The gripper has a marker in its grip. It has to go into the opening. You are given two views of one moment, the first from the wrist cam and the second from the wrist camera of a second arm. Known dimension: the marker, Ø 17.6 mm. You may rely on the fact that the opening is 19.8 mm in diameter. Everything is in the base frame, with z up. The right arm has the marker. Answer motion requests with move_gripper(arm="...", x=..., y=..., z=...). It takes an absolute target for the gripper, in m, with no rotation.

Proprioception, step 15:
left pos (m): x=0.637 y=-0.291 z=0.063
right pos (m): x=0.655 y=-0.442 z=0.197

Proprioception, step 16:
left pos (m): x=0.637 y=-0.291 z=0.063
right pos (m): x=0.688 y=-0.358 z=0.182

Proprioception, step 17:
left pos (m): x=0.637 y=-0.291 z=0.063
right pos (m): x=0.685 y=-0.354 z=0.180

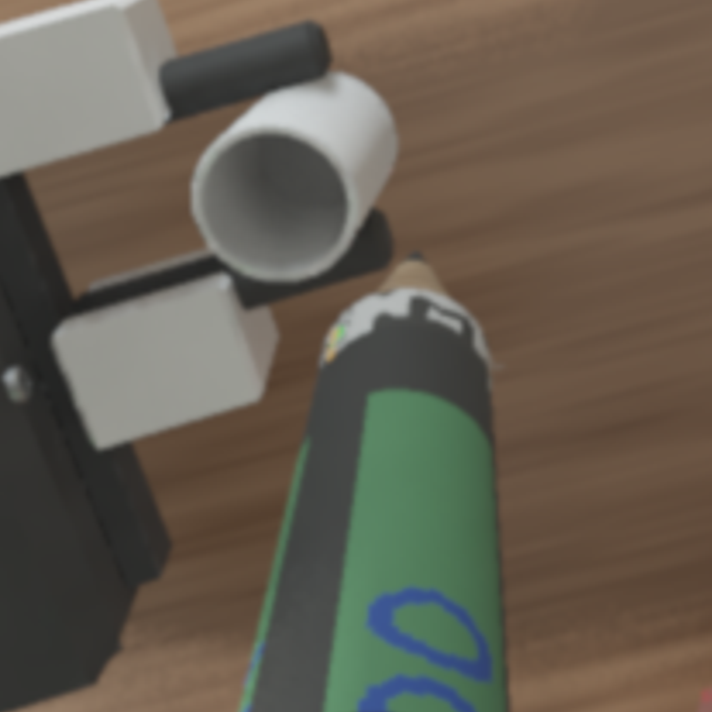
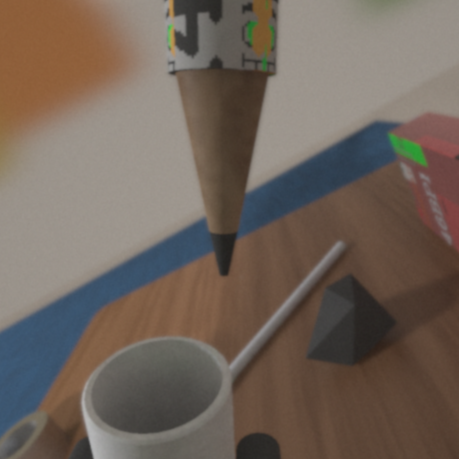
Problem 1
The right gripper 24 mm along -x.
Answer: move_gripper(arm="right", x=0.661, y=-0.354, z=0.180)
